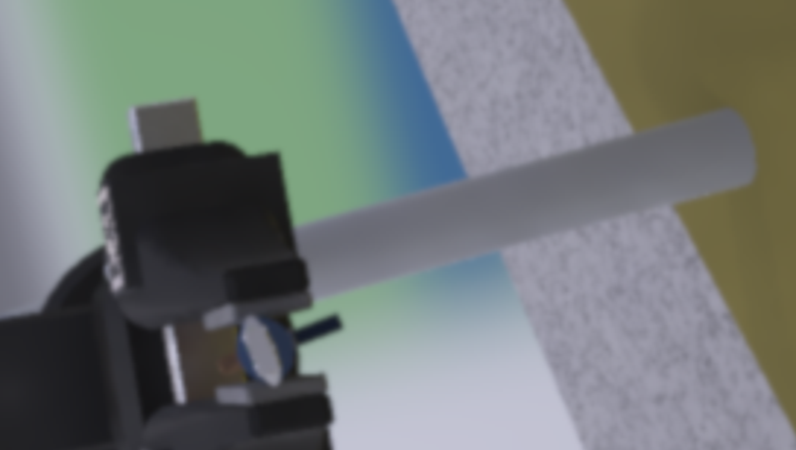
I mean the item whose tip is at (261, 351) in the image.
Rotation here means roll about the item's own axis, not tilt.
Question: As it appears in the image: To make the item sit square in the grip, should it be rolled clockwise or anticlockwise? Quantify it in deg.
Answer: Clockwise, 12°
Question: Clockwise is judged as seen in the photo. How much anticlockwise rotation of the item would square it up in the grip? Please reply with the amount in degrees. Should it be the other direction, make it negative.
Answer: -12
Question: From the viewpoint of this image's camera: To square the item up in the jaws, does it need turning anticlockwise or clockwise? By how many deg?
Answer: Clockwise, 12°
